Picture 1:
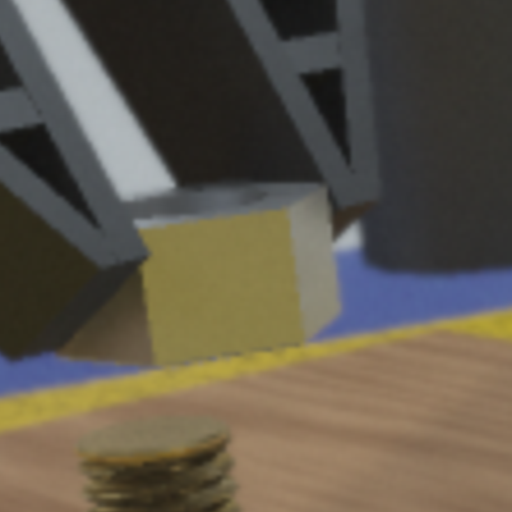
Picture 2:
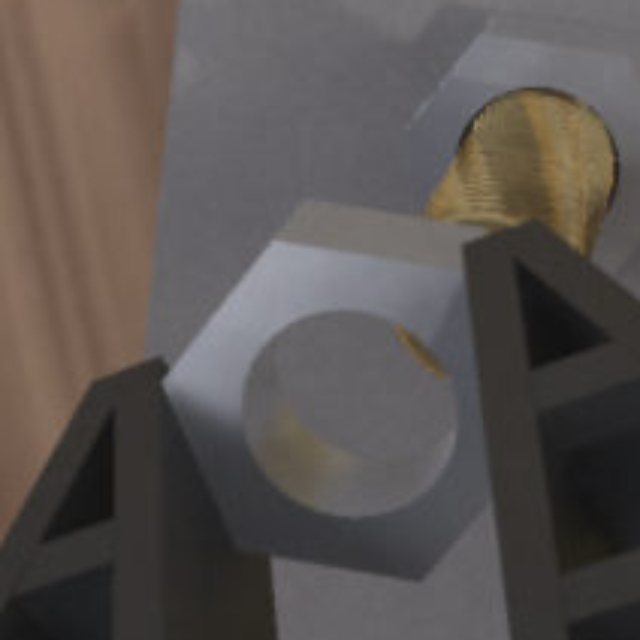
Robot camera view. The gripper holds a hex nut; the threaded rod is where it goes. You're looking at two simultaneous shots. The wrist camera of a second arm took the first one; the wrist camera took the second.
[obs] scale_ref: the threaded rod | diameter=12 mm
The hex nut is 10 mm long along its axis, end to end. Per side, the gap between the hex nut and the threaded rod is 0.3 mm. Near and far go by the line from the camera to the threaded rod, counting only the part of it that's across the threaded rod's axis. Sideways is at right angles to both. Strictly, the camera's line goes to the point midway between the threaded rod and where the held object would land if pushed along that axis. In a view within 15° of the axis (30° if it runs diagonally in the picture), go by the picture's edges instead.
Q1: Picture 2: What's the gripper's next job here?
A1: Move the hex nut 4.2 mm right and 4.5 mm closer to the camera. Then slide it straight on.
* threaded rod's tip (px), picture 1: (151, 432)
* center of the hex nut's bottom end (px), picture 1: (201, 337)
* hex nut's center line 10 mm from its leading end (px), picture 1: (183, 206)
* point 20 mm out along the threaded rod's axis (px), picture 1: (112, 166)
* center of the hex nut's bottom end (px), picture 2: (376, 362)
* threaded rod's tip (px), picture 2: (479, 302)
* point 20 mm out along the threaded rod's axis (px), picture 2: (437, 401)
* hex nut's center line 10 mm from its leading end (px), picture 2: (349, 413)
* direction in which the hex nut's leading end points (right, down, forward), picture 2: [0.13, -0.32, 0.94]
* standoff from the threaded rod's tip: 6.0 mm
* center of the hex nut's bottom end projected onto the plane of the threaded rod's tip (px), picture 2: (391, 334)
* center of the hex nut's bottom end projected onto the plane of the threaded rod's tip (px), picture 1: (211, 413)
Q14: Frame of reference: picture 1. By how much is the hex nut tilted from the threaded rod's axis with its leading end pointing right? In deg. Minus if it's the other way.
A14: 0
